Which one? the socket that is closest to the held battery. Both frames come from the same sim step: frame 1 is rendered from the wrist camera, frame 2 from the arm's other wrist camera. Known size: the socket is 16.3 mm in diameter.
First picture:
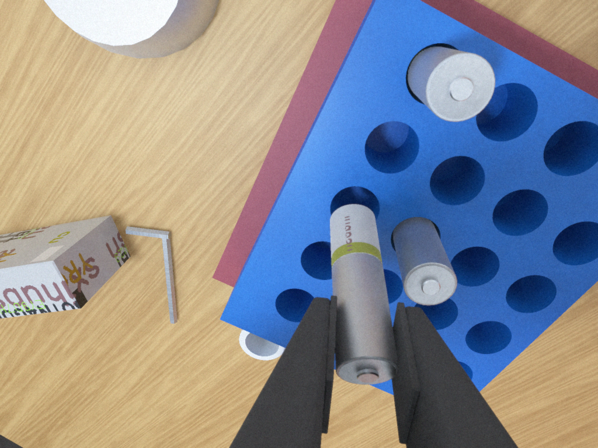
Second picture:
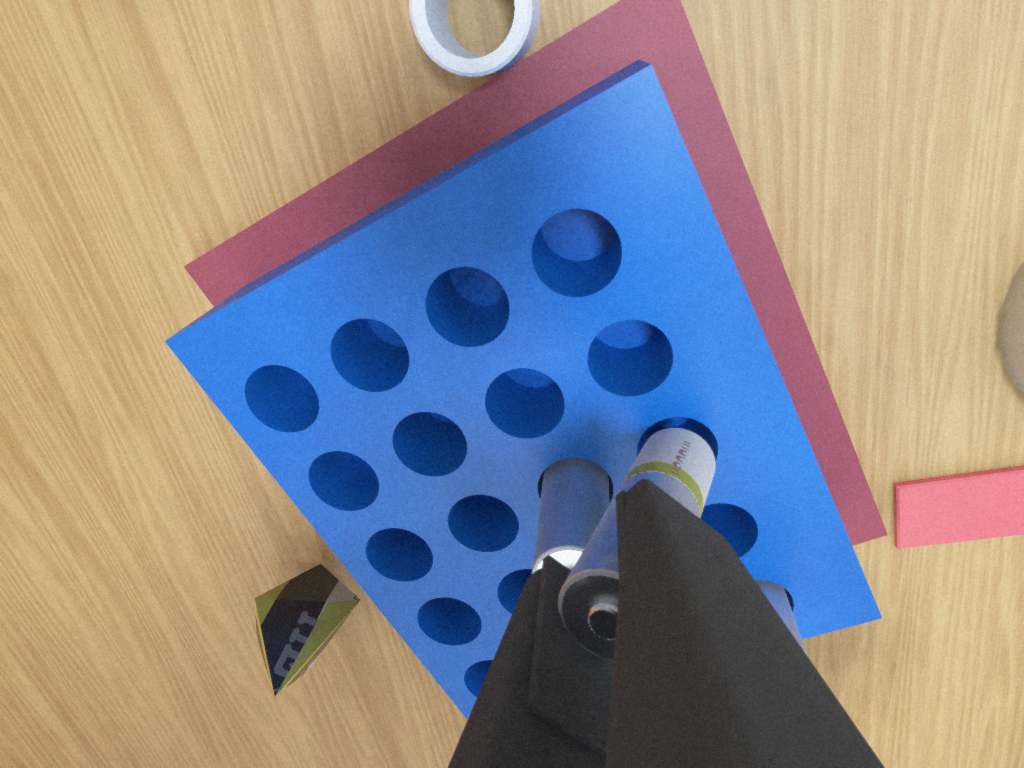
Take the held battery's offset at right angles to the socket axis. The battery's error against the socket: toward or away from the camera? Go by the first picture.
Away

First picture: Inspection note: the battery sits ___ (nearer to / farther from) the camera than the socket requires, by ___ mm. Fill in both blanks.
Farther from, 1.2 mm

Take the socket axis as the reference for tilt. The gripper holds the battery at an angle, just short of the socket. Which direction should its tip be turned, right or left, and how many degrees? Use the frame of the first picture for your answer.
Right, 3 degrees

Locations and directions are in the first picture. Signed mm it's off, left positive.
0.9 mm

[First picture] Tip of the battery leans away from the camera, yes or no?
No

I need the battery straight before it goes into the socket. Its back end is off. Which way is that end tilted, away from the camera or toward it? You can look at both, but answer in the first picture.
Away from the camera.
